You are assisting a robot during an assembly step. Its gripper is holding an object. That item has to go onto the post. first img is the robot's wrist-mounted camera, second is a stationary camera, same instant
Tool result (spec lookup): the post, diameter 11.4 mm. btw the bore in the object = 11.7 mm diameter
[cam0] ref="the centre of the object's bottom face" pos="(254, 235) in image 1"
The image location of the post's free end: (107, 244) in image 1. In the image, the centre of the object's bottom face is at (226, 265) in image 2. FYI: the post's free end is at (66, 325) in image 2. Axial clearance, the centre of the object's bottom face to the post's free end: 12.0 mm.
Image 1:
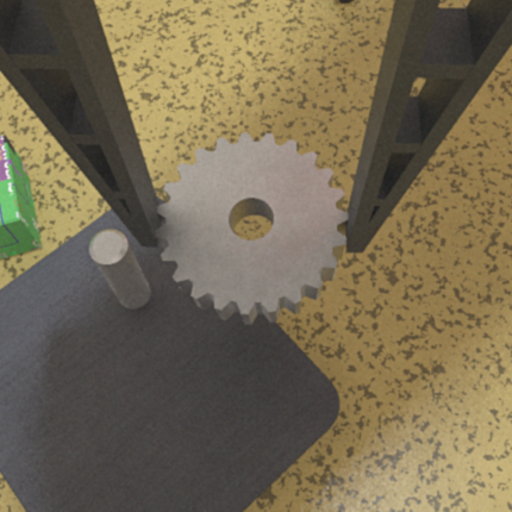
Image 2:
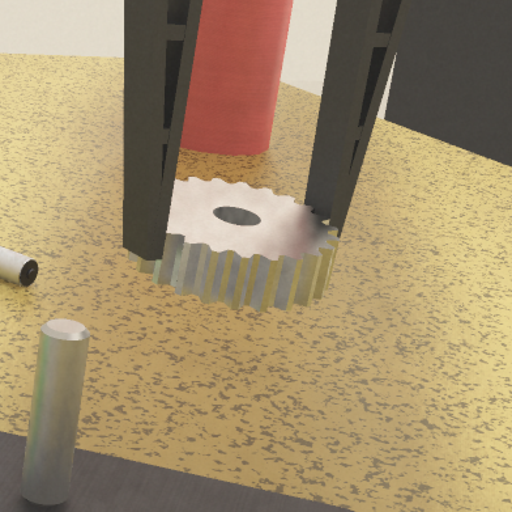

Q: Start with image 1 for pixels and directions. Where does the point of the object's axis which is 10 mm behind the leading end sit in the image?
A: (252, 222)

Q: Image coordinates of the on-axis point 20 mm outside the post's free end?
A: (90, 214)

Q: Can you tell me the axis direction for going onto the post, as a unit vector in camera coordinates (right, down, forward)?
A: [0.01, 0.43, 0.90]

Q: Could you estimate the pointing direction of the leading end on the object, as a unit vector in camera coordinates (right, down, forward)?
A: [0.04, 0.34, 0.94]

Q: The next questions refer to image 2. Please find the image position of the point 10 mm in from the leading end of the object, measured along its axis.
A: (234, 227)

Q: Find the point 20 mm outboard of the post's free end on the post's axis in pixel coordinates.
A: (76, 242)

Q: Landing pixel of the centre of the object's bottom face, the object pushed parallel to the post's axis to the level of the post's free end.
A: (219, 311)

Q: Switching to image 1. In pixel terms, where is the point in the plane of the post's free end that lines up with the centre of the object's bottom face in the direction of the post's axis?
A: (255, 252)

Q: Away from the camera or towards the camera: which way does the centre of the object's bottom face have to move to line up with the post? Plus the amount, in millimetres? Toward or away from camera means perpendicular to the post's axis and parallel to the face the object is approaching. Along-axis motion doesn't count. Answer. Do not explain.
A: 16.3 mm away

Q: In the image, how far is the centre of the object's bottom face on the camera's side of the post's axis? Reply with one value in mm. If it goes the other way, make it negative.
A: 16.3

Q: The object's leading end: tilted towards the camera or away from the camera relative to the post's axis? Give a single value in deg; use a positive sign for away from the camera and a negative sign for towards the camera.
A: 5

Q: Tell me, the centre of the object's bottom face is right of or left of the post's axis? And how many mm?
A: 40.4 mm right

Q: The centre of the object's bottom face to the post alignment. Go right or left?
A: left

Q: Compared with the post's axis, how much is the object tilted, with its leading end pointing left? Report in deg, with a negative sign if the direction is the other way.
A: -4

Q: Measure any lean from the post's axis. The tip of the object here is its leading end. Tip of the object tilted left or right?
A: Right
